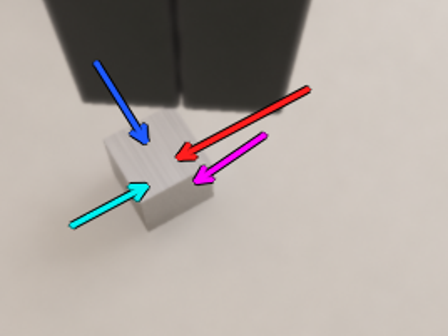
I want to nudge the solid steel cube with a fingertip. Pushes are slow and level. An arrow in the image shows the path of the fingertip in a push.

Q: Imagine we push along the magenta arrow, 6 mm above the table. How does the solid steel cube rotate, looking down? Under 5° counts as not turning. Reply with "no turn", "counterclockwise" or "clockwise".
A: clockwise
